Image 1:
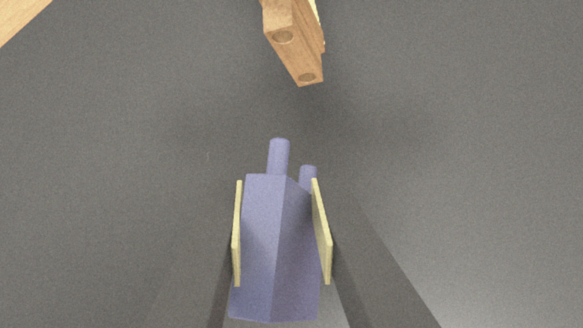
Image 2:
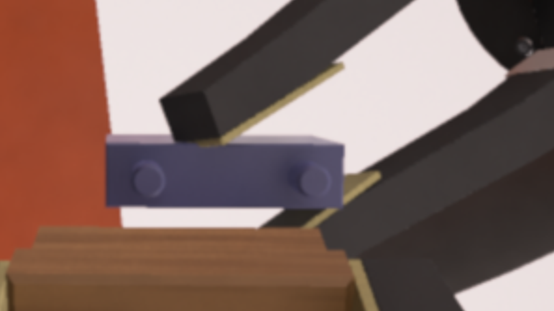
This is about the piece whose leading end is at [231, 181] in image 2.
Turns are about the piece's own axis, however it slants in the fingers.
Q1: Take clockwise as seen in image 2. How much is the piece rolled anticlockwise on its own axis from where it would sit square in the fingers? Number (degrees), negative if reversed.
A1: -22
